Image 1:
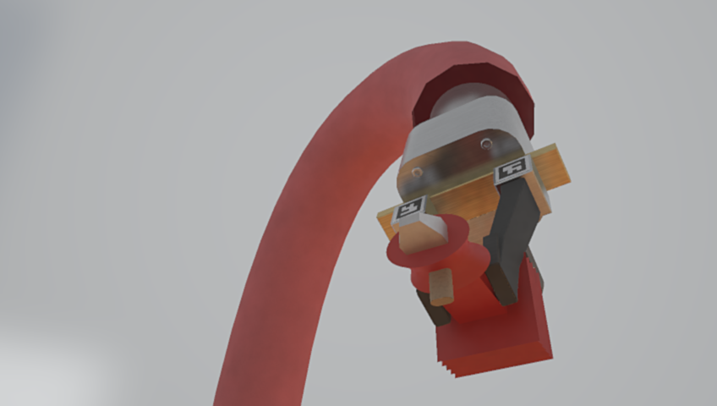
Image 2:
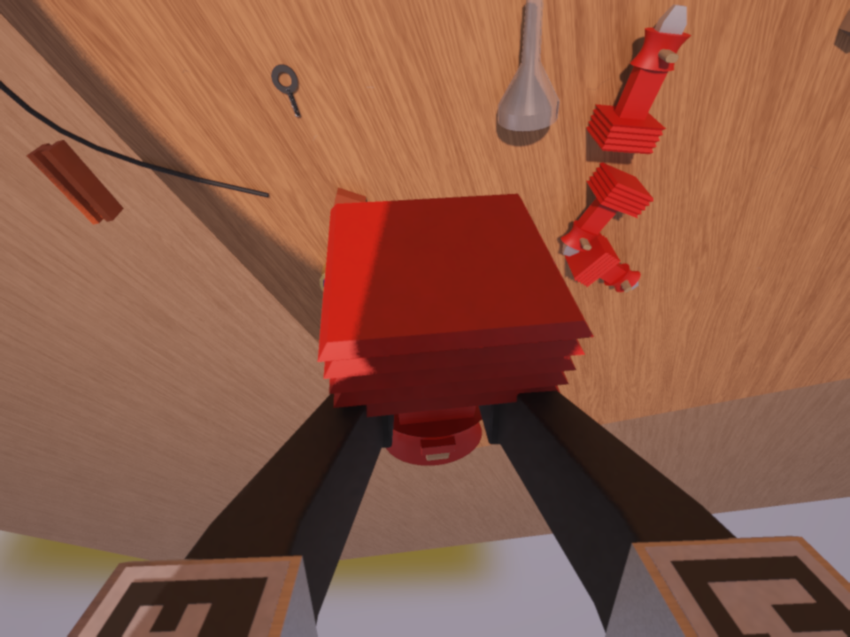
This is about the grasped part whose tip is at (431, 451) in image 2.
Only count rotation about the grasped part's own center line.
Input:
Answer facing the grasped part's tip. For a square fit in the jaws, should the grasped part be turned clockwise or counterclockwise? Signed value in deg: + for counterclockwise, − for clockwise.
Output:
5
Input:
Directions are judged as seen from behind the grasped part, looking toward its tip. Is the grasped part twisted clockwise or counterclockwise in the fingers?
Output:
counterclockwise
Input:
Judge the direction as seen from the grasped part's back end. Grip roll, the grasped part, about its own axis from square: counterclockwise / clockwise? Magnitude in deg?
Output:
counterclockwise, 5°
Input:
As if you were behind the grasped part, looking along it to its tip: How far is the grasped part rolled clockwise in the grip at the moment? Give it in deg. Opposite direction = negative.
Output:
-5
